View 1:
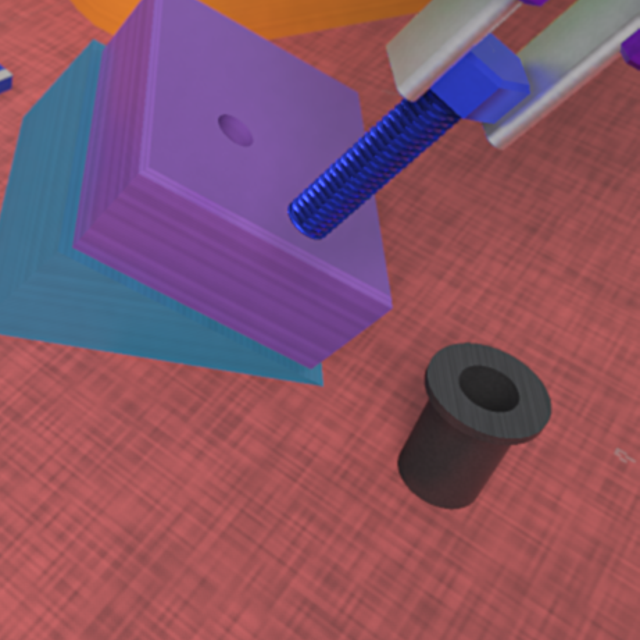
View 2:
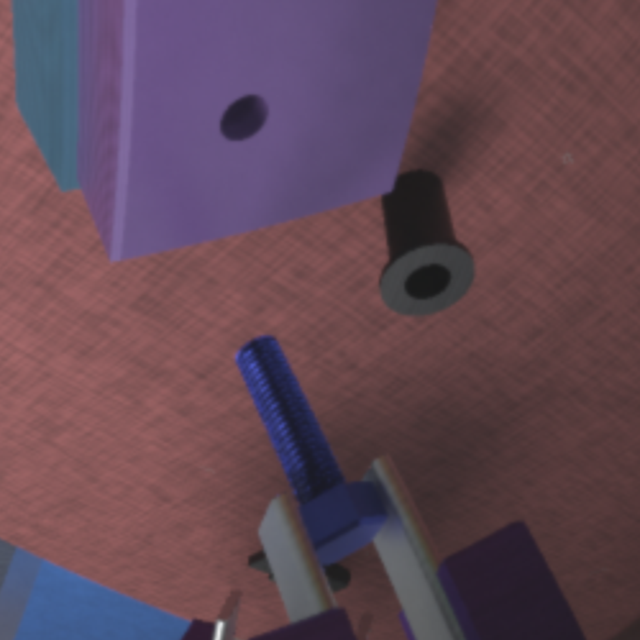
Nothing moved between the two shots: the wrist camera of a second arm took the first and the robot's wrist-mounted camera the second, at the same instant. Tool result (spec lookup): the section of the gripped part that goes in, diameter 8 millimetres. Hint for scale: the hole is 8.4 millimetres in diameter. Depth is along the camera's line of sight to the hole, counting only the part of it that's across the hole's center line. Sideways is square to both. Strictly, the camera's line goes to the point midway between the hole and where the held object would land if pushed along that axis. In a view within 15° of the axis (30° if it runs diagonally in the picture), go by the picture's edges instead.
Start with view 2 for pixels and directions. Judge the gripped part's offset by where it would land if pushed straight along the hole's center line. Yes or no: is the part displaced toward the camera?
No

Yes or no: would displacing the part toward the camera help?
Yes

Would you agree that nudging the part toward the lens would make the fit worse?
No

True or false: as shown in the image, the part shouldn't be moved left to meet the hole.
True

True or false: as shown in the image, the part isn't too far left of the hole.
False
